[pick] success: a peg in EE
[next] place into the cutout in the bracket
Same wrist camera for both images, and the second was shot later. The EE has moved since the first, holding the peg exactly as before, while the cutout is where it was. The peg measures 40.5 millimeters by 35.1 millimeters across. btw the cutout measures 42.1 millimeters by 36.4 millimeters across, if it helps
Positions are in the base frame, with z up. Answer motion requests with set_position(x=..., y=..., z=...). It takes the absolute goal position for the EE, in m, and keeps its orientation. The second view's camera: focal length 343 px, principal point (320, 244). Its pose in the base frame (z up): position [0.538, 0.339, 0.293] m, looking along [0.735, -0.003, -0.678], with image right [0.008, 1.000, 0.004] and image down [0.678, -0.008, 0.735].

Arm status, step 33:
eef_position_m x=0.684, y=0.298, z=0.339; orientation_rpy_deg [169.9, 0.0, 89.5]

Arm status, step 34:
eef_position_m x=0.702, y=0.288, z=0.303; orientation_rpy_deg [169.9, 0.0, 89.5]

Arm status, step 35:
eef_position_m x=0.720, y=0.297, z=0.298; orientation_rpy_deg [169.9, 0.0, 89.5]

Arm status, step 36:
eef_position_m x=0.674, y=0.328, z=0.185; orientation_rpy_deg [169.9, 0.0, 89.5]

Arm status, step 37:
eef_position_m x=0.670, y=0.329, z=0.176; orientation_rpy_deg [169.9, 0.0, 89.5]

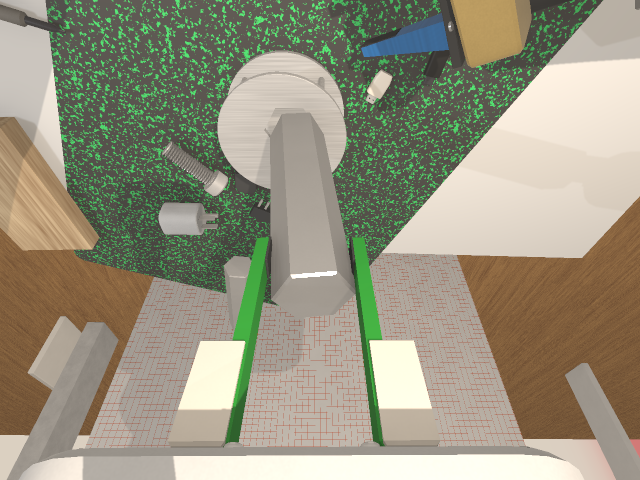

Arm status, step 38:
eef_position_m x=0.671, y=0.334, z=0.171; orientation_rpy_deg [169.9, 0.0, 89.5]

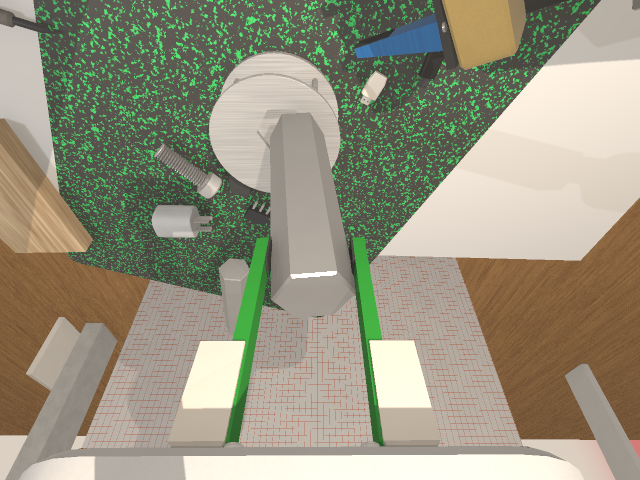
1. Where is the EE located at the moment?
x=0.671, y=0.334, z=0.171

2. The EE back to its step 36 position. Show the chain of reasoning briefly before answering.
Now at x=0.671, y=0.334, z=0.171
Move by x=0.003, y=-0.006, z=0.014
x: 0.671 + 0.003 = 0.674
y: 0.334 - 0.006 = 0.328
z: 0.171 + 0.014 = 0.185
Final answer: set_position(x=0.674, y=0.328, z=0.185)

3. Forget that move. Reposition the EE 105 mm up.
set_position(x=0.671, y=0.334, z=0.276)
